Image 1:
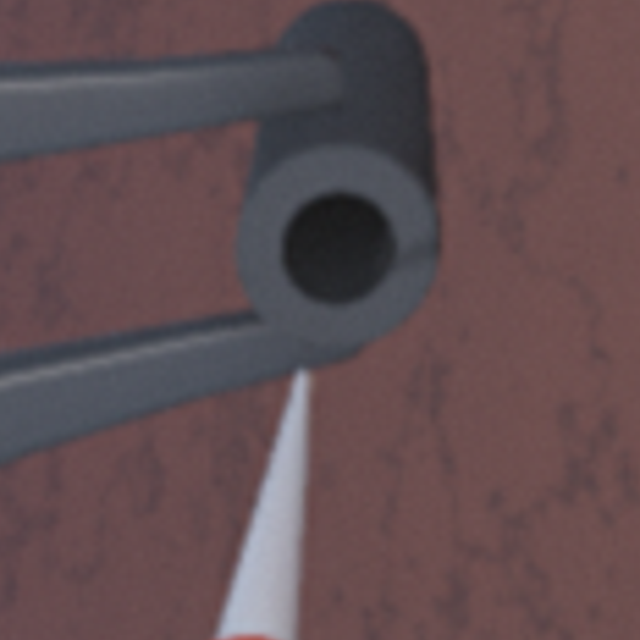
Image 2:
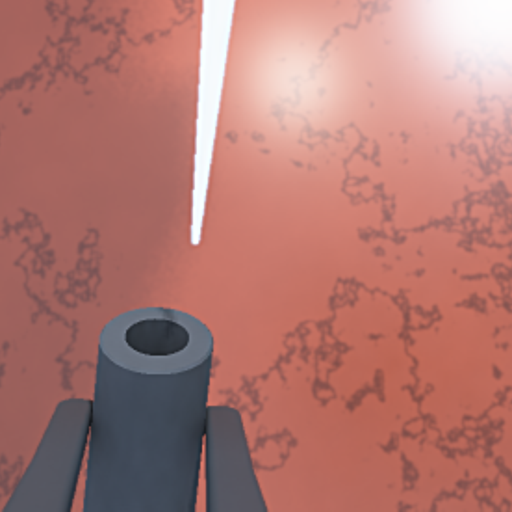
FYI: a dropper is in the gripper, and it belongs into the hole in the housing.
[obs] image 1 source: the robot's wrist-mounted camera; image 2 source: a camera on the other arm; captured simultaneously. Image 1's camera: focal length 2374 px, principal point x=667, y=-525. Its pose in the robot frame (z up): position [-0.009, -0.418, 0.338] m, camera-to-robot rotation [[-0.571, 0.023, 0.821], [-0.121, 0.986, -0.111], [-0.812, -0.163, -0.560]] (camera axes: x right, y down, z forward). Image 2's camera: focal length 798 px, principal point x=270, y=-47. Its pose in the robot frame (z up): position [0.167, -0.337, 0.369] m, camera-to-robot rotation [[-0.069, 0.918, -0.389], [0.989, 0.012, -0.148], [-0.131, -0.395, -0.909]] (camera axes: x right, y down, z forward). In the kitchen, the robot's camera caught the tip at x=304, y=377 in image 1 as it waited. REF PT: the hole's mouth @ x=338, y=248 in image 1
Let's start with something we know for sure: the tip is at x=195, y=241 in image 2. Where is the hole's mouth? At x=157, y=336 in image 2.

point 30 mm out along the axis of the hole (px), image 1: x=330, y=387
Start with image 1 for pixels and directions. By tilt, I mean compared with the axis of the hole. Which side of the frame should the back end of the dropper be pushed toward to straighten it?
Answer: Right
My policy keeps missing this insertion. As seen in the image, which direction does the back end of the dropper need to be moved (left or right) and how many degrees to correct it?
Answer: Right, 2 degrees
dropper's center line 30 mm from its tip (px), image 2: x=214, y=46
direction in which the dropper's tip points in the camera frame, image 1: [-0.08, -0.01, 1.00]
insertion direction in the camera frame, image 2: [-0.11, 0.99, 0.09]
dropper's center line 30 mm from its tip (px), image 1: x=272, y=555
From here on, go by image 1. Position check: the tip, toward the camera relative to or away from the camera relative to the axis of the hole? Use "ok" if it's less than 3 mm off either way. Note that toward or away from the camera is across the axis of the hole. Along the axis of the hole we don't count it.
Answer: away
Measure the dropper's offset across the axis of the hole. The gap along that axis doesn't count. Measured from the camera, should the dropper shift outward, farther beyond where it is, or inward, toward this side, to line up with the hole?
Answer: Inward
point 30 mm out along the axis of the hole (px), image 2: x=176, y=147
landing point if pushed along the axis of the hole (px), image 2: x=183, y=348
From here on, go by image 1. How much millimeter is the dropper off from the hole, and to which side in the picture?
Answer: 2.0 mm to the left
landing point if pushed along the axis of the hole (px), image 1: x=311, y=300
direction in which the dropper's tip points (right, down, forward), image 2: [-0.11, 0.99, 0.12]
